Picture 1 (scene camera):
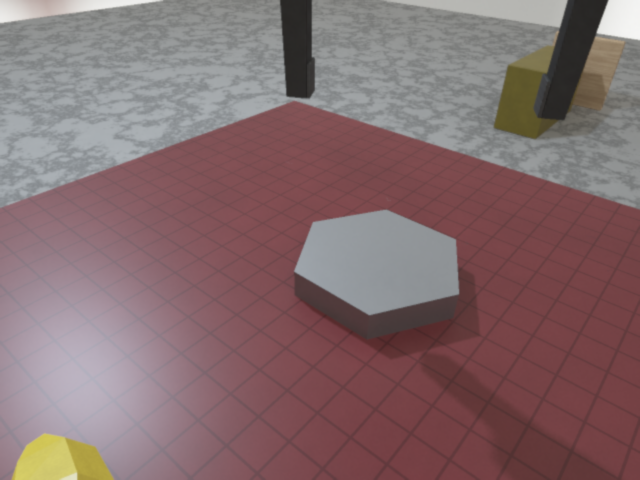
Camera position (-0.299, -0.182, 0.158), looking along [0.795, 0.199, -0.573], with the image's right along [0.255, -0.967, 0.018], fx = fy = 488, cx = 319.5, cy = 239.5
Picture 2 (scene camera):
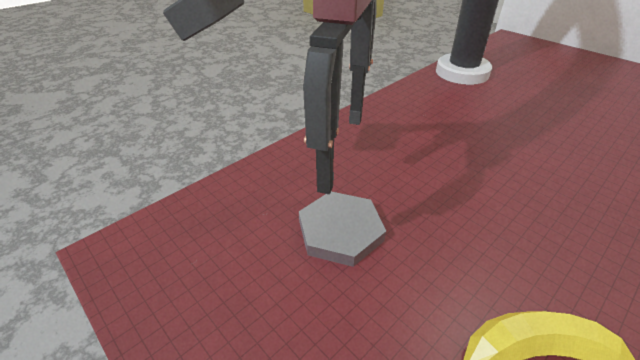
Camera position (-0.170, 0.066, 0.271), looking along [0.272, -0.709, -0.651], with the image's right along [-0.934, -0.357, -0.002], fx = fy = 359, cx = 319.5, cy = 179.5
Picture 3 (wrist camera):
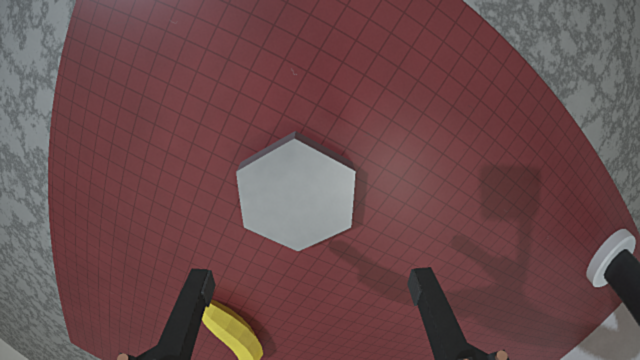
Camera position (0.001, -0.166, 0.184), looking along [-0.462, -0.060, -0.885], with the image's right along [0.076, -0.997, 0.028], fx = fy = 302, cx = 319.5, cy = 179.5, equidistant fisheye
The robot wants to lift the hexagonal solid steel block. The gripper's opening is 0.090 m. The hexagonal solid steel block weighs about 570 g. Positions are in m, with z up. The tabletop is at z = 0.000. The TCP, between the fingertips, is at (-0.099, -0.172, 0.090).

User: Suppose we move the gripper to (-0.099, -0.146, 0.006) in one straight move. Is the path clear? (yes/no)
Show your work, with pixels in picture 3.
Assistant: Path of the gripper's tip: (311, 280) to (272, 187)
Height above the table: 0.090 m to 0.006 m
After 0.079 m, a finger hits the hexagonal solid steel block at (344, 187).
Answer: no

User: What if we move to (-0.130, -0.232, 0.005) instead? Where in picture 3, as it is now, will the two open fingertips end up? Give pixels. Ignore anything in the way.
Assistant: (328, 229) and (441, 225)

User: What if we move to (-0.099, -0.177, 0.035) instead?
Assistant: (243, 212) and (392, 211)

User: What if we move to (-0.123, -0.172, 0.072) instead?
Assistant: (227, 284) and (390, 284)

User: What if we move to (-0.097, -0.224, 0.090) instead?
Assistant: (326, 282) and (499, 268)
